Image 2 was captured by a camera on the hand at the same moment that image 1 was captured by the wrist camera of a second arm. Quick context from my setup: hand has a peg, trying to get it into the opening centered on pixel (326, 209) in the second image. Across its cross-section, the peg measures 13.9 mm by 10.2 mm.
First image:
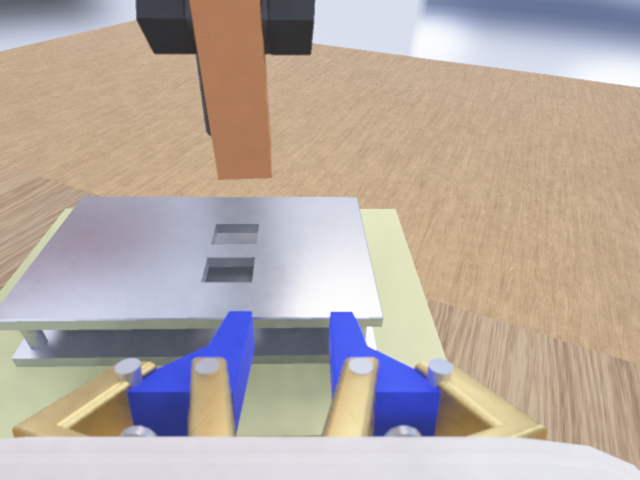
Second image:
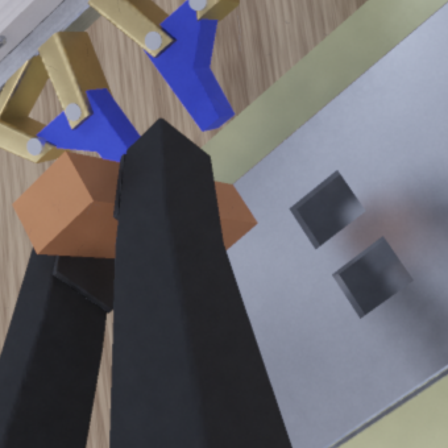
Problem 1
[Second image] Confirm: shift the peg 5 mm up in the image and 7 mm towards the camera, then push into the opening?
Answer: No. Swing the peg's back end 2° down in the image, pivoting on its tip. Twist it 2° clockwise, as seen from its back end. Then make that move, and guide it straight in.
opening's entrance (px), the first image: [228, 269]
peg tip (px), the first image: [246, 169]
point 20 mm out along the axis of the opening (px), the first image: [222, 218]
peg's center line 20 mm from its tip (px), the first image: [238, 96]
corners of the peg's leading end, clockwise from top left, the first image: [222, 160], [272, 158], [272, 178], [218, 179]
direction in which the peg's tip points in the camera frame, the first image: [0.00, 0.78, 0.63]
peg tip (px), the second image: [222, 224]
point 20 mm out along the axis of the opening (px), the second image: [288, 206]
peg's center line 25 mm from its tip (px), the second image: [153, 215]
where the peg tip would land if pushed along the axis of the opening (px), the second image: [299, 227]
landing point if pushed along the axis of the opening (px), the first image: [254, 270]
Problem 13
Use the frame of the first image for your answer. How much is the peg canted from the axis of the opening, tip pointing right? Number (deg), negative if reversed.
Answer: 2
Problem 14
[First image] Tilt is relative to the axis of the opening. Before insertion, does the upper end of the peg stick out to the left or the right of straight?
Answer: left
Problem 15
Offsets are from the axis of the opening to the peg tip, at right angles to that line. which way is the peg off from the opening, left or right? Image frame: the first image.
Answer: right
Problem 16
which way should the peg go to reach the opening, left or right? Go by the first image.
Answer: left
